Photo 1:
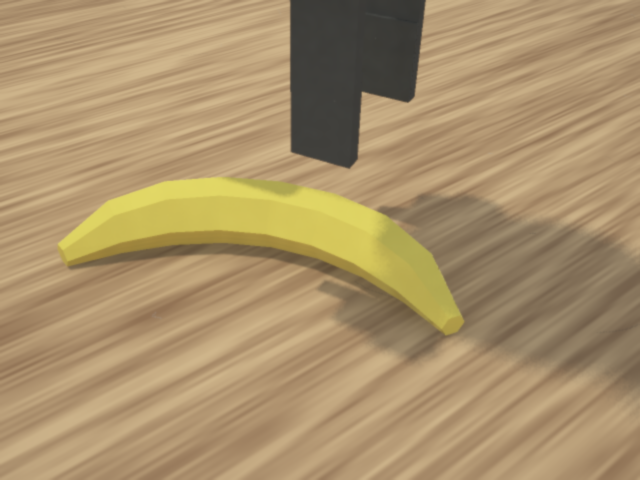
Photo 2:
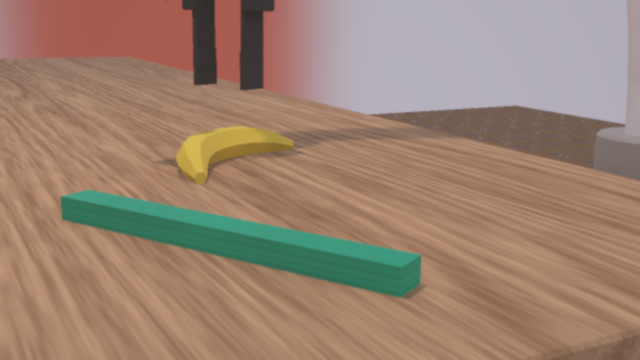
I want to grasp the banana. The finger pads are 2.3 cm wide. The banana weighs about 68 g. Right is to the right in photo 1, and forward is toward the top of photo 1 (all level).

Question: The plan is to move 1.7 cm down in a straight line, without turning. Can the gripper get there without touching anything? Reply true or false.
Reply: true
